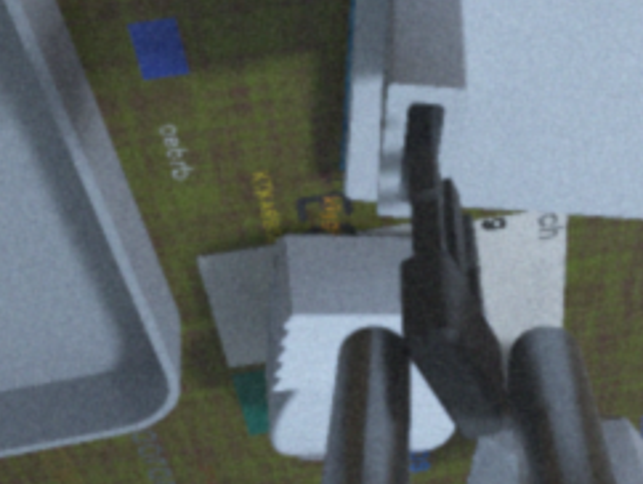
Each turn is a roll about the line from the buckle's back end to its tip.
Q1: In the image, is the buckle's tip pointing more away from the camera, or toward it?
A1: away
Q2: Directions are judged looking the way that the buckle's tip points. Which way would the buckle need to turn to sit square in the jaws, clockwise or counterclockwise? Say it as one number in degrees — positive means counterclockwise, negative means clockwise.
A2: -22
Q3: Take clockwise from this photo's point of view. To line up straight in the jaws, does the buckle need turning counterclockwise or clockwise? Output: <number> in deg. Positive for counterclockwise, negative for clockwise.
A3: -22
